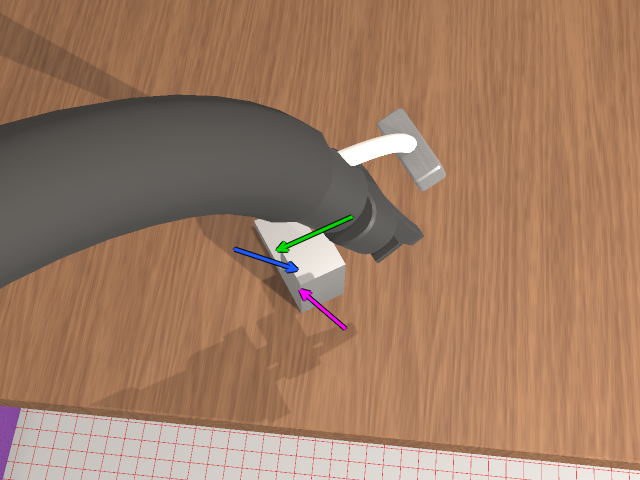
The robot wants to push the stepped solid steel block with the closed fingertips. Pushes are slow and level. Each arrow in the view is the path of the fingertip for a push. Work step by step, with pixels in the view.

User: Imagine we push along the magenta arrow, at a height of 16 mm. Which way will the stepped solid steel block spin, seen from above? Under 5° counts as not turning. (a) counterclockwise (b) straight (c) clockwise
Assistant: Center of mass: (307, 263)
Path: (344, 328) to (301, 290)
Looking along the push, its line passes 23 mm left of the center of mass.
Pushing on the left turns it clockwise.
Answer: c
